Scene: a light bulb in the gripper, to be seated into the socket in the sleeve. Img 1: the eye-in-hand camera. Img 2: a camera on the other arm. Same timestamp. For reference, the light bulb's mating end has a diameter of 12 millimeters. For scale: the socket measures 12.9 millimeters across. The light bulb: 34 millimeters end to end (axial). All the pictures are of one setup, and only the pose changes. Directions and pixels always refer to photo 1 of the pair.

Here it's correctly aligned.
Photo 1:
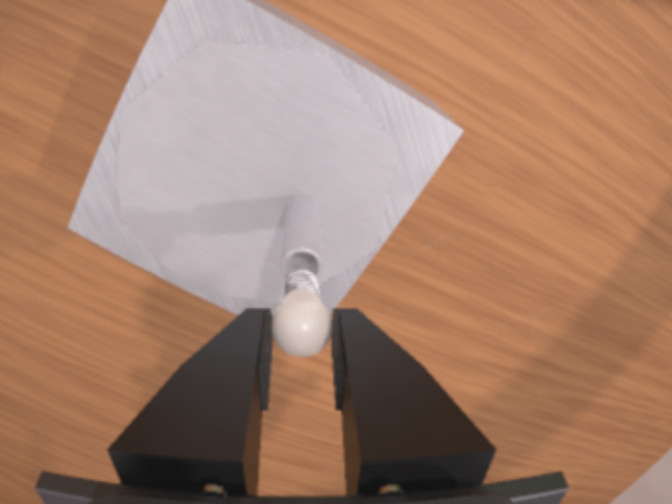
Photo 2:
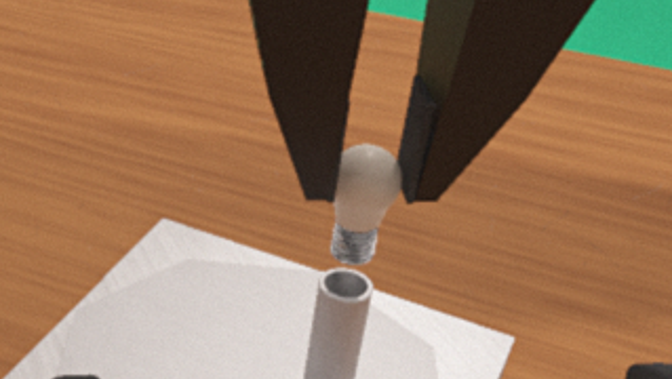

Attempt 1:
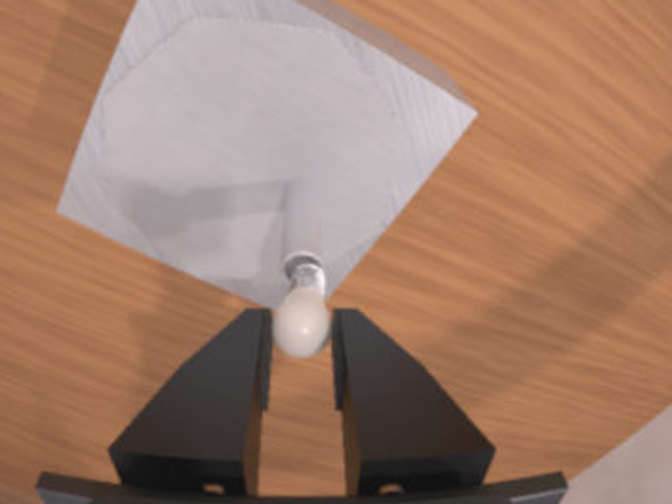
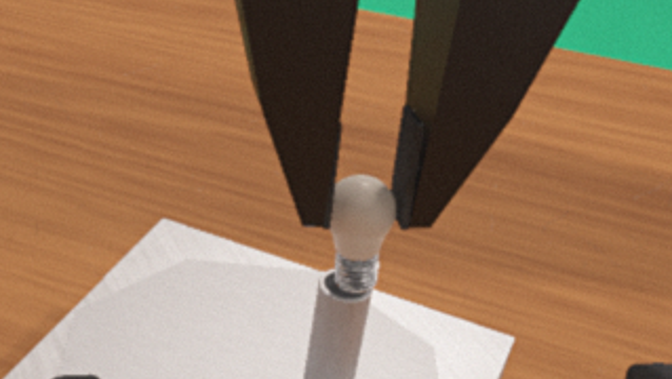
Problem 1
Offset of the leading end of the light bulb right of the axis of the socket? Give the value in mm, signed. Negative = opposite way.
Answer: 2.3
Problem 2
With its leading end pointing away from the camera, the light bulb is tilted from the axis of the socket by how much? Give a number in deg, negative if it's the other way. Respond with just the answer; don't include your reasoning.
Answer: 0
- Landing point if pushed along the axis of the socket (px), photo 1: x=308, y=272

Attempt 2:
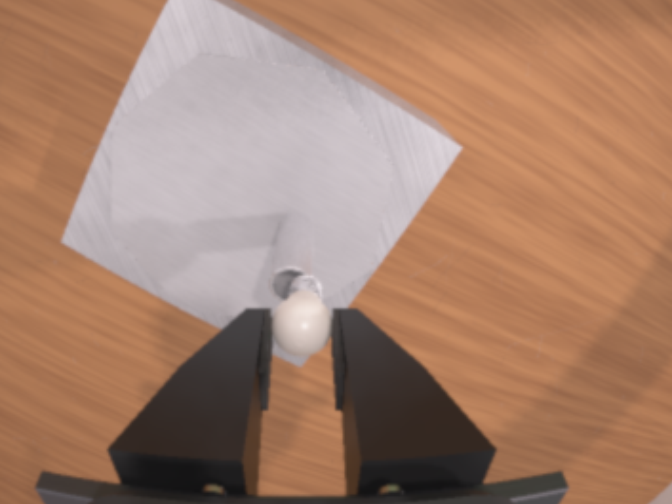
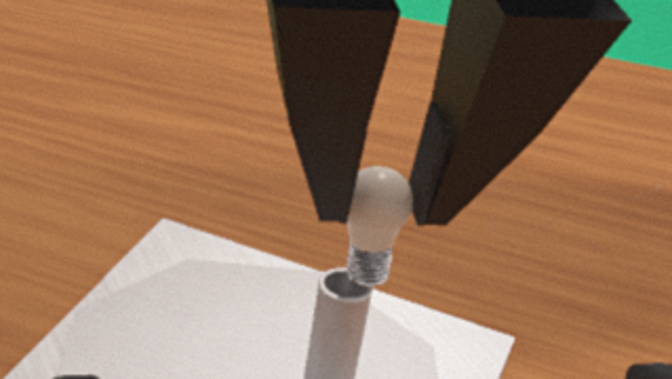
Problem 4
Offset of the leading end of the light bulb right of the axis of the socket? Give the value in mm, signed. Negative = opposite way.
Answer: 5.7
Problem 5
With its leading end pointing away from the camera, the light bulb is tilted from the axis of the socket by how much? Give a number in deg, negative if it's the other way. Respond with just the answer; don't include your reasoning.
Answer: 3
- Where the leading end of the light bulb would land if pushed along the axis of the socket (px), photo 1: x=306, y=284

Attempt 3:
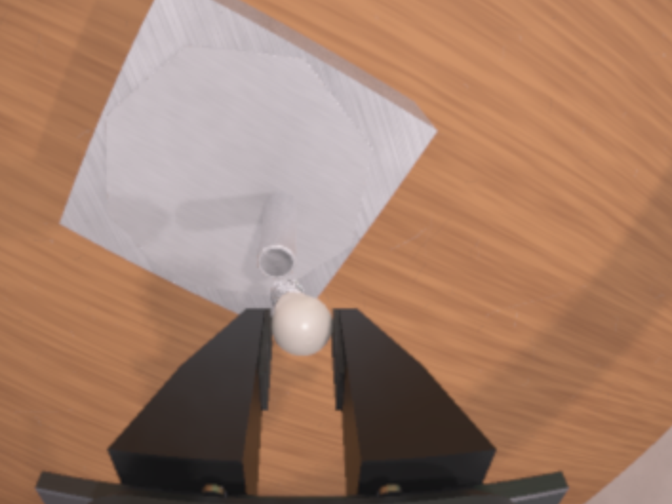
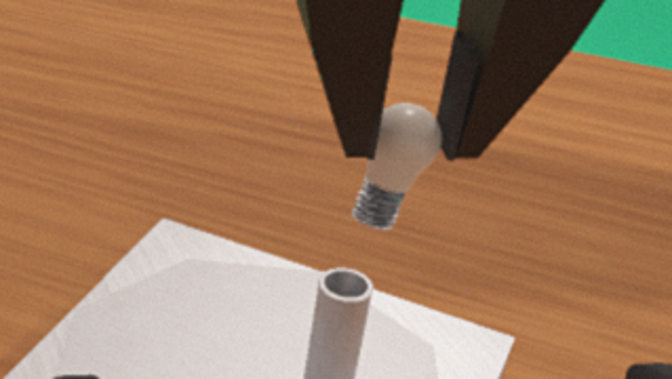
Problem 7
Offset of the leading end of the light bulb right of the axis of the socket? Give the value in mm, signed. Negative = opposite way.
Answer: 4.2
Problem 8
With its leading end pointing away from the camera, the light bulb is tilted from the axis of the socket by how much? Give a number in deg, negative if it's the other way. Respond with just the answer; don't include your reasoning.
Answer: 11
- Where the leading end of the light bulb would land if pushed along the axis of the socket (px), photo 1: x=287, y=260

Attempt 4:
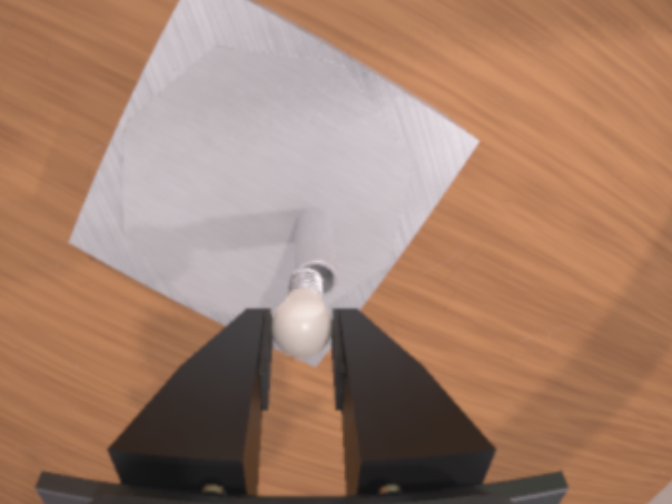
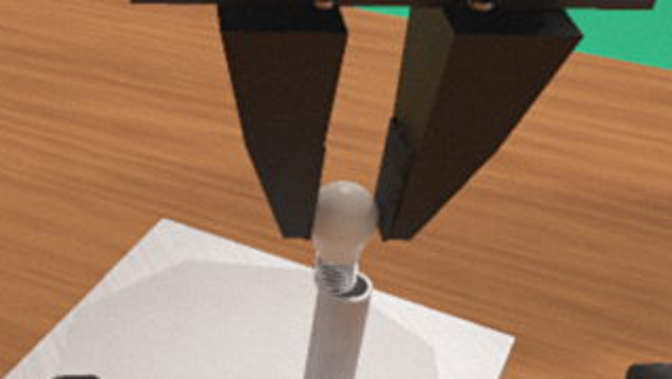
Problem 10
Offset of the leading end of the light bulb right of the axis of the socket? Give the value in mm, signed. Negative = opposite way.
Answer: -3.5
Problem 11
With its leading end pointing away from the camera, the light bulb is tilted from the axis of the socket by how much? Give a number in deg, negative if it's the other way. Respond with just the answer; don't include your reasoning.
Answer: -6
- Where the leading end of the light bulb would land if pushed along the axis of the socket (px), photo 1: x=306, y=280

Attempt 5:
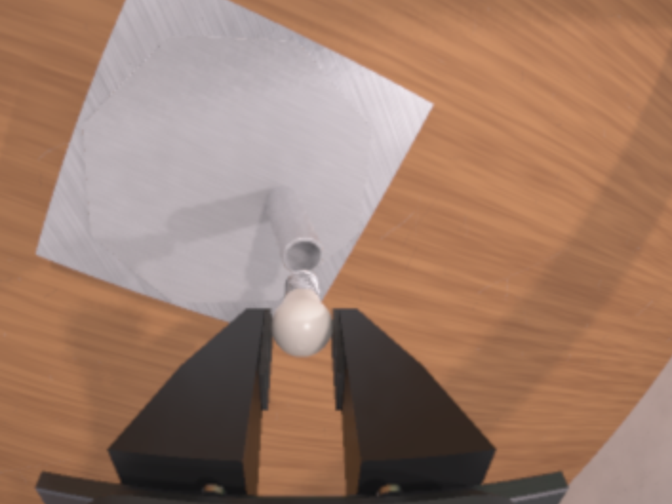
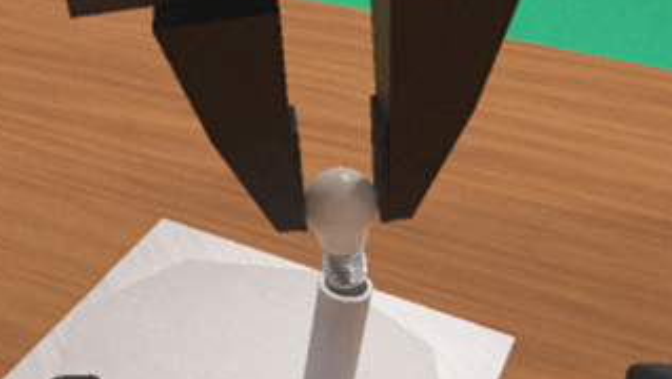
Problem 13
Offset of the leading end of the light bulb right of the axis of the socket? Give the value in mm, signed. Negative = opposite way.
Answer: -3.9
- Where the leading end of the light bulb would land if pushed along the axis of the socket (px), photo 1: x=297, y=272
